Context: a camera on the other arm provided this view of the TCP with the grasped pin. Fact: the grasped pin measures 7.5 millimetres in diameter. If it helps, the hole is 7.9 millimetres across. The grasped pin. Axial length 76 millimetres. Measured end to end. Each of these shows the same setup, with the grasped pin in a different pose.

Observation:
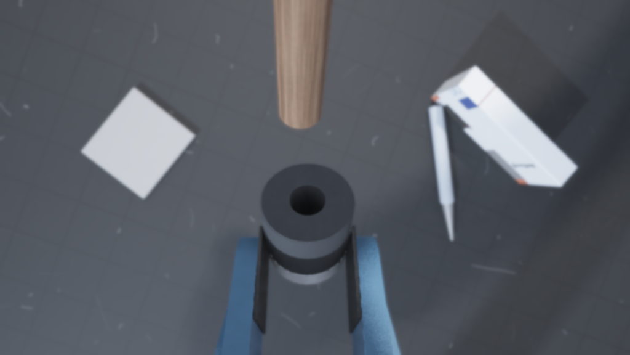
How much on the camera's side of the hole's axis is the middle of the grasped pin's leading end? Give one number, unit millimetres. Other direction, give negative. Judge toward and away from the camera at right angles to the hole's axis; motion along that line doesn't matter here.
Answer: -3.4
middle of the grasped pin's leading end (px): (300, 111)
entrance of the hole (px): (307, 200)
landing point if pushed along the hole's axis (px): (301, 187)

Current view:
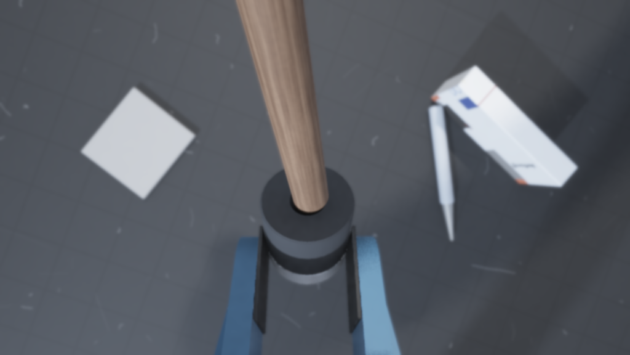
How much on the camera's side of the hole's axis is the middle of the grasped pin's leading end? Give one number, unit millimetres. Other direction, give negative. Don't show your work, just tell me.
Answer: 1.1
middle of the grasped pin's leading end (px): (310, 195)
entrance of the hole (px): (307, 200)
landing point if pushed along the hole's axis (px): (310, 204)

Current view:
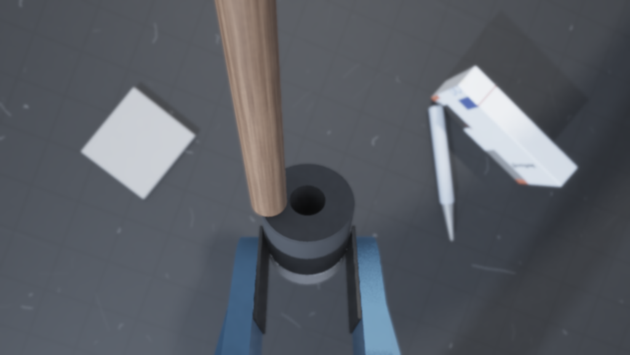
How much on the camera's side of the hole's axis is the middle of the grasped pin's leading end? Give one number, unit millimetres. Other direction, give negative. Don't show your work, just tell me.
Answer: 0.9
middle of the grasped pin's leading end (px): (269, 201)
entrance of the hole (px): (307, 200)
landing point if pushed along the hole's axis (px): (270, 206)
